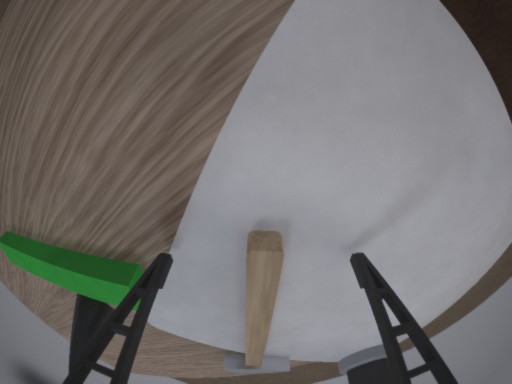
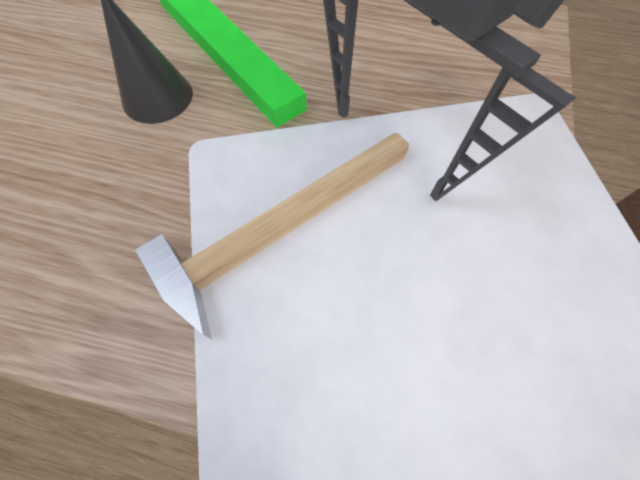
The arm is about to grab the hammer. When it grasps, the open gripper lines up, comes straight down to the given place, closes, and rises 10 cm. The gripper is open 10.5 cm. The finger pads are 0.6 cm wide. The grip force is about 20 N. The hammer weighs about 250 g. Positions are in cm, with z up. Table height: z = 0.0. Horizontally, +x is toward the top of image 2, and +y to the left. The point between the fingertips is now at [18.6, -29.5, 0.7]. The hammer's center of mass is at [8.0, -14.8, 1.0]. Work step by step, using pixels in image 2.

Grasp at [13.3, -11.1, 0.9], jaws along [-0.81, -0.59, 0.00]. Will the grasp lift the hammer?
Open fingertips: [131, 161] and [189, 256]
Their height above the table: 0.9 cm
Way in: a finger hits the hammer at [193, 256].
Answer: No
